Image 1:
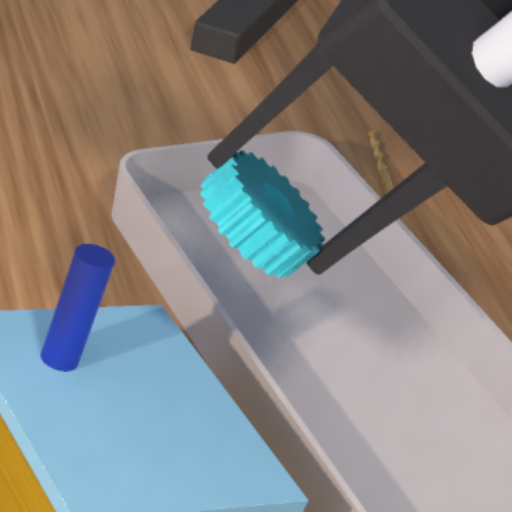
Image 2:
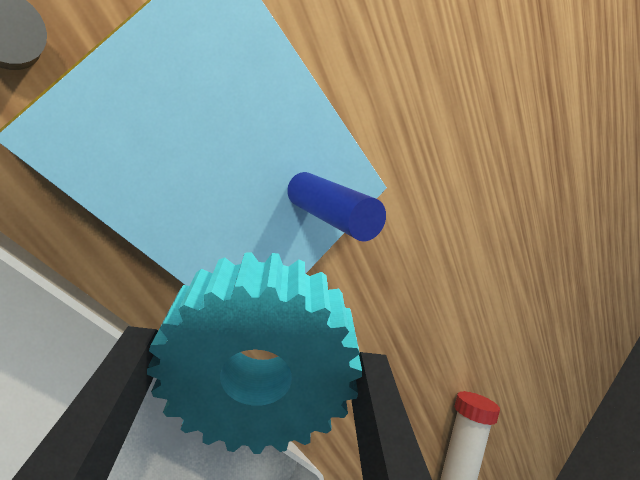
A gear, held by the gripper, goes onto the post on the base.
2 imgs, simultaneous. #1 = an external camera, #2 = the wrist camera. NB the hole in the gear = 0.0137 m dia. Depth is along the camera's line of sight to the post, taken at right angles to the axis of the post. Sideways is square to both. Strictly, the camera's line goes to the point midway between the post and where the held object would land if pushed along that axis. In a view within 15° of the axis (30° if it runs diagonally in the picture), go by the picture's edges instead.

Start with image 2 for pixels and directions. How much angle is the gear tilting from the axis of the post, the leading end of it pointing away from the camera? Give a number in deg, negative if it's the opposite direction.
17
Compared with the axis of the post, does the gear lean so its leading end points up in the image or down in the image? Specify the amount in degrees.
up, 20°
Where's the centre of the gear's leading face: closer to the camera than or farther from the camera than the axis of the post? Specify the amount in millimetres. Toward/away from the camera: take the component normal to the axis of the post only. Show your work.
Image 2: leading end at (262, 335), post at (367, 219)
Image 1: leading end at (246, 227), post at (95, 255)
Let g be the gap along the axis, d the offset away from image 2's camera, and s the offset downward in image 2
s ≈ 39.3 mm
In image 2 it looks -10.0 mm out along the axis: 0.63 g + 0.75 d - 0.2 s = -10.0
In image 1 it looks 42.3 mm across the axis (right is positive): -0.68 d + 0.74 s = 42.3
Solving: g = 19.7 mm, d = -19.4 mm
Answer: closer, 19.4 mm
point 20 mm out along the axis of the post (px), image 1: (113, 203)
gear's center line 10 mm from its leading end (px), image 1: (270, 207)
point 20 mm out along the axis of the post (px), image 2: (412, 241)
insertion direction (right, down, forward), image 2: [-0.47, -0.31, 0.83]
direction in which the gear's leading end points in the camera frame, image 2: [-0.04, -0.39, 0.92]
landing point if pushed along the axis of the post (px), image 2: (234, 296)
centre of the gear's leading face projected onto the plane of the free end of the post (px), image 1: (225, 278)
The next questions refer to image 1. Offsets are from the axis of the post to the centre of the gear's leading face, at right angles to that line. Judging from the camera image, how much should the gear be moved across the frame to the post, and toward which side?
41.6 mm toward the left
